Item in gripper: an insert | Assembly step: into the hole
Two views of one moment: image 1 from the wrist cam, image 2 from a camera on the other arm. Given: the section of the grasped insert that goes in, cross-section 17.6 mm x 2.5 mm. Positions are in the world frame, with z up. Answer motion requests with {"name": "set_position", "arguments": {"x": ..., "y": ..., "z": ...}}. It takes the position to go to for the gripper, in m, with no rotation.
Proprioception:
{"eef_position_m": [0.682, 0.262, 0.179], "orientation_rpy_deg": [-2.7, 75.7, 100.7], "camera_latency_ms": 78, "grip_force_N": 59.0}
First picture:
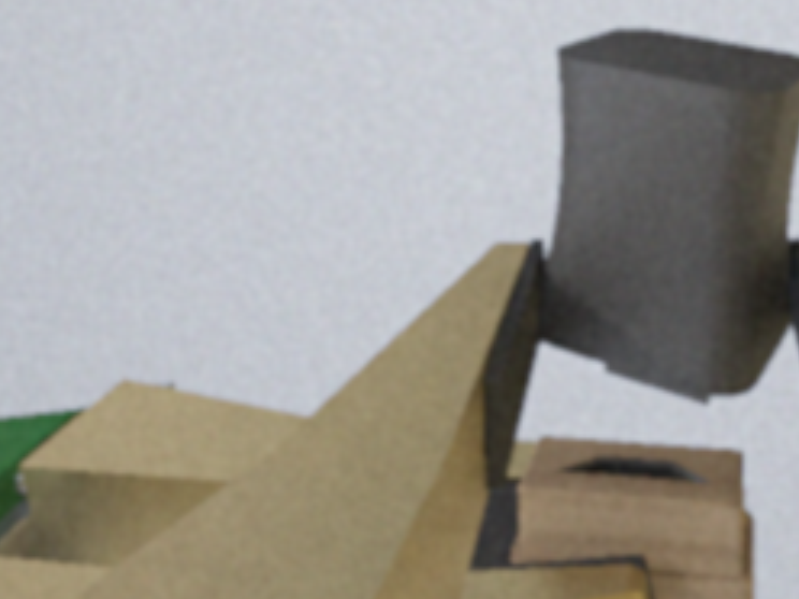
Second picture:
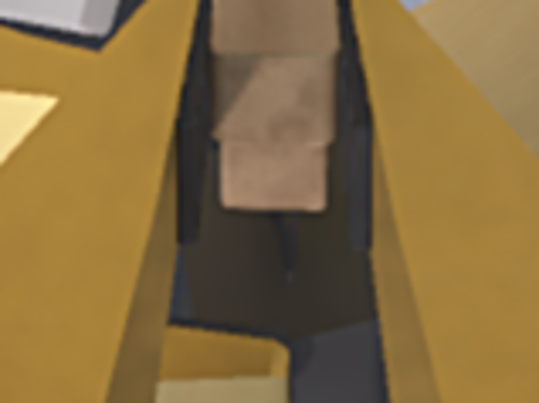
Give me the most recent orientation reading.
[-2.7, 75.7, 100.7]
